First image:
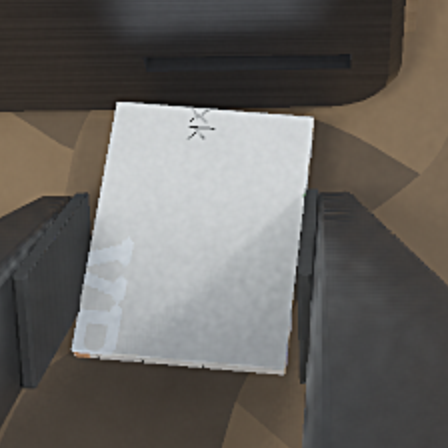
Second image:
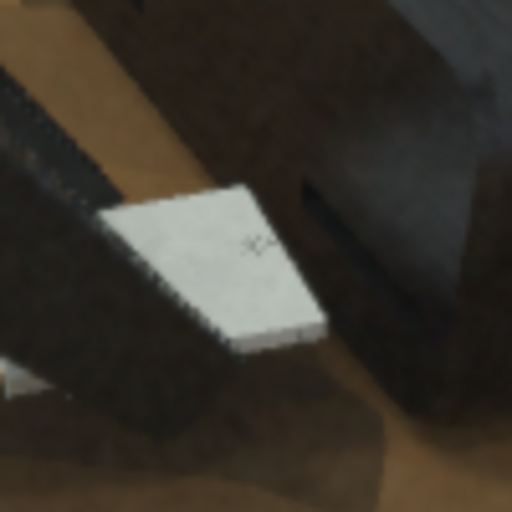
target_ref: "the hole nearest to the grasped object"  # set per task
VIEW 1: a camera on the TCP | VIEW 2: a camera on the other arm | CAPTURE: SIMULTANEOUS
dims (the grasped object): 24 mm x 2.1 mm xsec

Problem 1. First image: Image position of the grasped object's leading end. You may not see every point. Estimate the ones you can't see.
(216, 112)
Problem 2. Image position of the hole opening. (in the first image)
(247, 63)
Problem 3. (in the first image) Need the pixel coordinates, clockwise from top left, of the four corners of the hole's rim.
(142, 57), (350, 54), (350, 68), (146, 71)
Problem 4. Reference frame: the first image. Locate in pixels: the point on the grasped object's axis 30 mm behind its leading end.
(181, 346)
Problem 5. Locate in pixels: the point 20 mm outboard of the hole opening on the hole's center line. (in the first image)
(244, 211)
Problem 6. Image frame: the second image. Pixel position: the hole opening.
(359, 255)
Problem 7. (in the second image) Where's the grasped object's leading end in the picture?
(284, 259)
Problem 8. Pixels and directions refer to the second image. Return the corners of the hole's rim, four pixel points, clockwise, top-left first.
(304, 175), (423, 313), (418, 341), (301, 203)
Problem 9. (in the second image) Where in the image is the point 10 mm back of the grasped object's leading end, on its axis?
(189, 276)
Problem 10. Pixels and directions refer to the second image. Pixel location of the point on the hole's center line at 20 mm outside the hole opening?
(174, 301)
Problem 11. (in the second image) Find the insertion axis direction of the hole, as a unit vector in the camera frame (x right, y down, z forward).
[0.95, -0.25, 0.18]
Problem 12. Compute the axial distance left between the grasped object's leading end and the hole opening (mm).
6.2 mm
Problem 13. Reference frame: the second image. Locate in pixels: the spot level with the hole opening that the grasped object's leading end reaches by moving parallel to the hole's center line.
(340, 245)
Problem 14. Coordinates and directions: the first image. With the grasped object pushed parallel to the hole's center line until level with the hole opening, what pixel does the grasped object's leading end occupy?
(217, 68)
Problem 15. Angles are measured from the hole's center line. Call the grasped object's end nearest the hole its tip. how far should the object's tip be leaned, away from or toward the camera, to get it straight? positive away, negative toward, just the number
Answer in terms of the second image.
+5.1°
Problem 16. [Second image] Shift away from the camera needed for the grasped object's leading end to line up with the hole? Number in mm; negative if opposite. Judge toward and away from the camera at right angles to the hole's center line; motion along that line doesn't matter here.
-3.8
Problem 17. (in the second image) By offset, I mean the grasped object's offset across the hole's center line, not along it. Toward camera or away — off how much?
3.8 mm away from the camera.
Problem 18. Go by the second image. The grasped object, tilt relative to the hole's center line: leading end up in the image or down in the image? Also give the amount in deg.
down, 3.5 degrees
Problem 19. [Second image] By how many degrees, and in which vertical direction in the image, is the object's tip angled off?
3.5° down
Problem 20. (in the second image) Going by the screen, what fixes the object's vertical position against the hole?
Bring it lower
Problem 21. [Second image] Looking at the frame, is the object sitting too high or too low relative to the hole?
Too high
